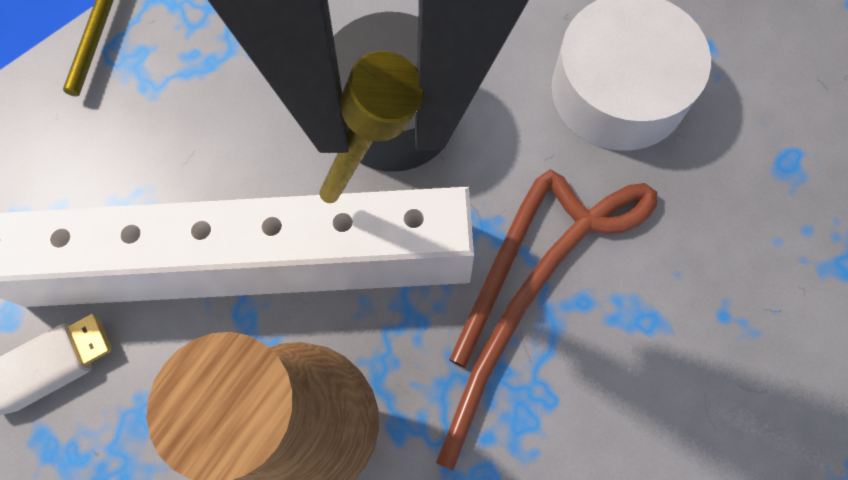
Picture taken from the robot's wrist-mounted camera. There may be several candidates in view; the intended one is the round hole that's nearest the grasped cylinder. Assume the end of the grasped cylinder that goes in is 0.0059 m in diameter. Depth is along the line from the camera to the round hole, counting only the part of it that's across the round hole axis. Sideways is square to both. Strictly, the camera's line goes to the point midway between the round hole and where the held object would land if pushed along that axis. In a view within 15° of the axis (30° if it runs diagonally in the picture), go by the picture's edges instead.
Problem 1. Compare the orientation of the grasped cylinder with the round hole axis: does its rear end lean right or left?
right
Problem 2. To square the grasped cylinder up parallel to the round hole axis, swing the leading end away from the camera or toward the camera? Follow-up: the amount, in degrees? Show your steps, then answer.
Leading end at (329, 194)
50 mm back along its center line: (361, 133)
If it were straight, that would be at (290, 108)
The difference has a component of 44.3 px toward the camera
At about 4.11 px/mm, that's 44.3 / 4.11 = 10.8 mm
Its rear end leans asin(10.8 / 50) = 12° that way, so its leading end points away from the camera
Answer: toward, 12°
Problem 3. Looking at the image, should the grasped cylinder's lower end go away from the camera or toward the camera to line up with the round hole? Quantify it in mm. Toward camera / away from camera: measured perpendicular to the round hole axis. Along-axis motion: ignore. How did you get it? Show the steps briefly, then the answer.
Leading end at (329, 194), round hole at (342, 222)
Gap along the axis ≈ 9.9 mm
Pushed straight in, it lands at (334, 206)
Its miss has a component of 18.1 px away from the camera
Scale that way ≈ 3.09 px/mm
Offset = 18.1 / 3.09 = 5.9 mm
Answer: toward, 5.9 mm
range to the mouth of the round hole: 20.1 cm
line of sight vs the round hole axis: 21°
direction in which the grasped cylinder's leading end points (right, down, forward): [-0.28, 0.20, 0.94]
